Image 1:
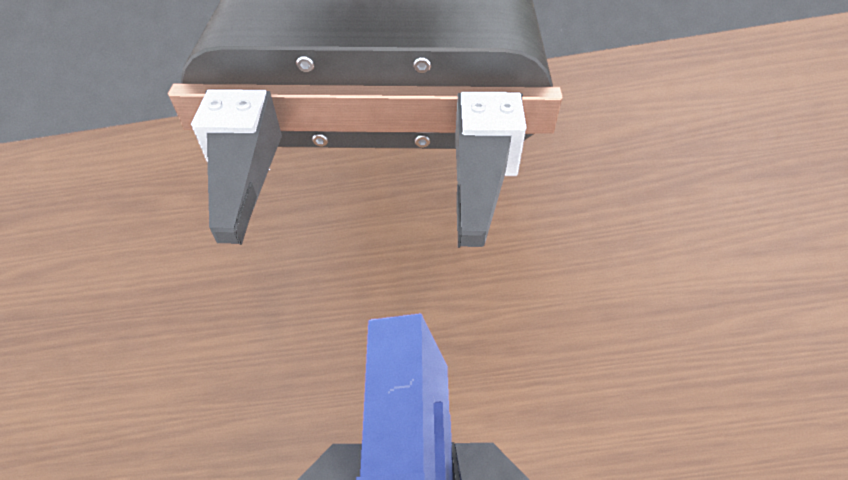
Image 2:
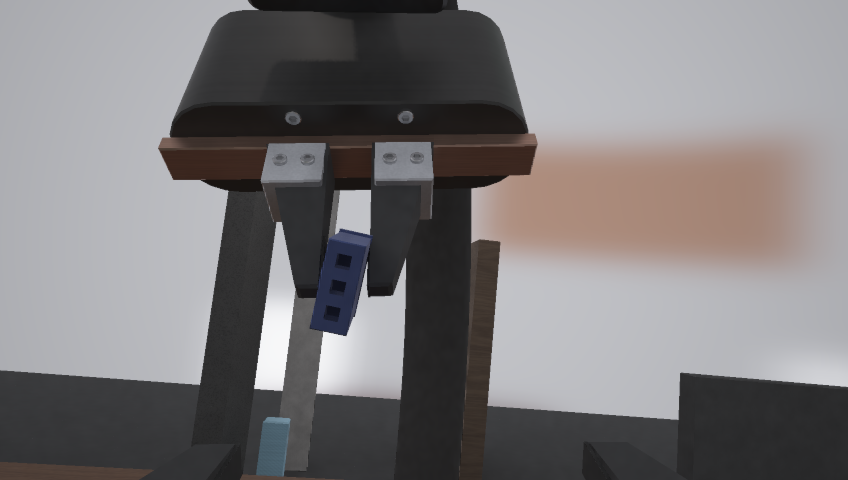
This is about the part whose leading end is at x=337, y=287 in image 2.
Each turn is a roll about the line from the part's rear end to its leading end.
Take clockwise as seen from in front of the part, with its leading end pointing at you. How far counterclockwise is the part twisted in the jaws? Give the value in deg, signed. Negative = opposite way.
-14
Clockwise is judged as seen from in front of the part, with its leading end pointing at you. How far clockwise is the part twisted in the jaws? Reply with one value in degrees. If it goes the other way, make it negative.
14
